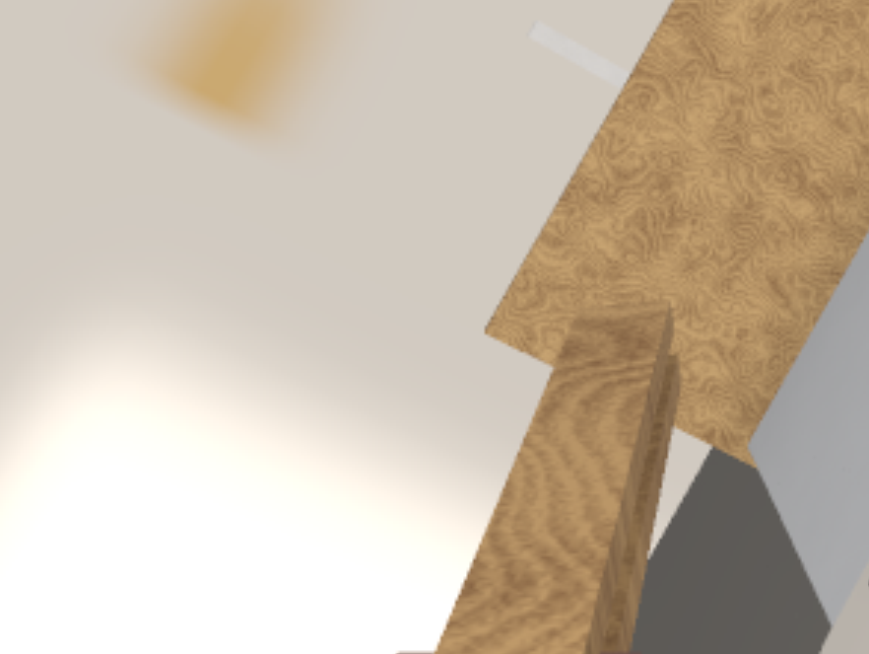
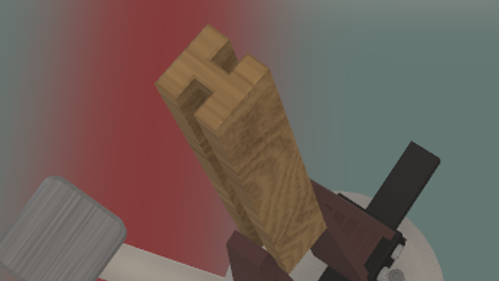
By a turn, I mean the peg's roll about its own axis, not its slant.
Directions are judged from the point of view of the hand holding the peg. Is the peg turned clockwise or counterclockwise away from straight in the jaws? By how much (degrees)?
4° counterclockwise

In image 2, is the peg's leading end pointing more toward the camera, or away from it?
toward

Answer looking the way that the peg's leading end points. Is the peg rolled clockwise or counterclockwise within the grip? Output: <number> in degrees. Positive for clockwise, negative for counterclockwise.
-4

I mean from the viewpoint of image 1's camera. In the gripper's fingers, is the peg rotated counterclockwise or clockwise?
counterclockwise
